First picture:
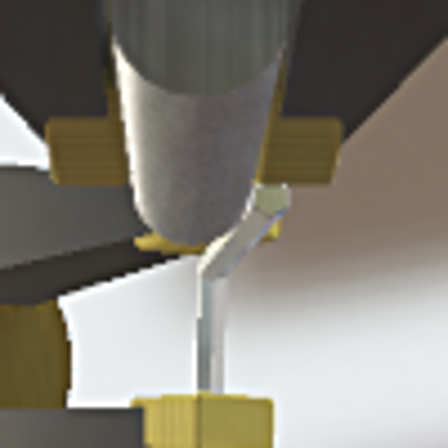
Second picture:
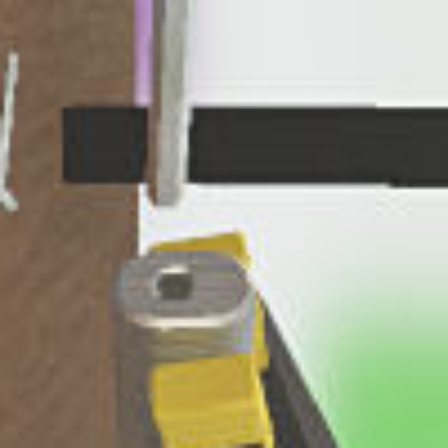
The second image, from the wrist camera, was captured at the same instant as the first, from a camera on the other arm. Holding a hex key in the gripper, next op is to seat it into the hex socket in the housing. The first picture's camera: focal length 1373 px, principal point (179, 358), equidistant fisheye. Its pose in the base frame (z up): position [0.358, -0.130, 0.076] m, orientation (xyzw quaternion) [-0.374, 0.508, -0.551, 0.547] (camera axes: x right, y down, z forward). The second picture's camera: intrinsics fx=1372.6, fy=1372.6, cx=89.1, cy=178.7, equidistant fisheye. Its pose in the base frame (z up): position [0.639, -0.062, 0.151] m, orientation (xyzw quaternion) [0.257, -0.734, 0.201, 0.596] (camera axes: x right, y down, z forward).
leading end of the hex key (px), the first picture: (270, 197)
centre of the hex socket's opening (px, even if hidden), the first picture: (192, 176)
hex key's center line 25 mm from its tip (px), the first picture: (241, 233)
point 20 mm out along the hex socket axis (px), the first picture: (190, 215)
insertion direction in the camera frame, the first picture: [0.00, -0.11, -0.99]
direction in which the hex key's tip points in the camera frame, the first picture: [0.09, -0.07, -0.99]
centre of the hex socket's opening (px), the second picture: (173, 283)
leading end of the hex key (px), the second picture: (164, 196)
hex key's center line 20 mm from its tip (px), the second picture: (170, 85)
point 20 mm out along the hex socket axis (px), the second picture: (173, 167)
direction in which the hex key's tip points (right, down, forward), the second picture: [0.01, 0.65, 0.76]
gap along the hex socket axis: 6 mm
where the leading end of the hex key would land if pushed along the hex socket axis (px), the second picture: (165, 231)
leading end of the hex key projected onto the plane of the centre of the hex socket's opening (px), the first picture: (274, 184)
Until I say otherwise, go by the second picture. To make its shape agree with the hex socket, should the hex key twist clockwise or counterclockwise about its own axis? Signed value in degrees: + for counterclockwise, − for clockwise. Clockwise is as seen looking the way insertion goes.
-1.6
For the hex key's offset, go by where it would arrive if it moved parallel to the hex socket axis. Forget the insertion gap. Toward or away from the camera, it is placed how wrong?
Too far away from the camera
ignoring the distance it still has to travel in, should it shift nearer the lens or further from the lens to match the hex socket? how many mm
nearer the lens, 9 mm
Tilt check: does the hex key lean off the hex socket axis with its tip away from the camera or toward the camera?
away
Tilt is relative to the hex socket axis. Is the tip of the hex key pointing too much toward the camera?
No
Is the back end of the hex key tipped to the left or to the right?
right
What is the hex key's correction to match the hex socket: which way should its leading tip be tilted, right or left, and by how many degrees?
Right, 2.3 degrees
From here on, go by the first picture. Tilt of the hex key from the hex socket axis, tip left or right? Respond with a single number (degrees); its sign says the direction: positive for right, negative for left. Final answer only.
5.2
